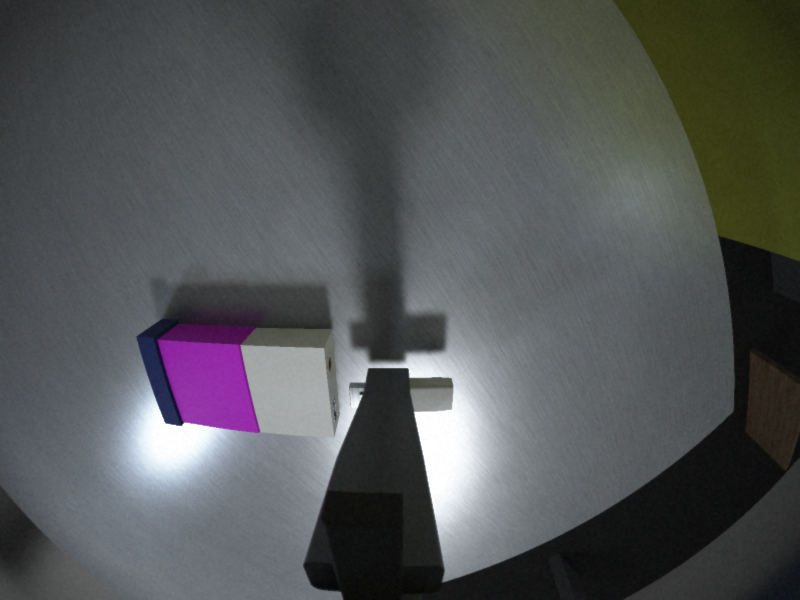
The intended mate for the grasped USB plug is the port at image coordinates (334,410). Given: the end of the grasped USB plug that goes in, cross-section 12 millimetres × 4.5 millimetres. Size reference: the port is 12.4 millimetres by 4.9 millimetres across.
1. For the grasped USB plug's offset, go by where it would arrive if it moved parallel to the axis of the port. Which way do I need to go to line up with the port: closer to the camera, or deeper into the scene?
Deeper into the scene.
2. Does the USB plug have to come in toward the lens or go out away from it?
out
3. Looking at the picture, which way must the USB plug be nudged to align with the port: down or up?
Down
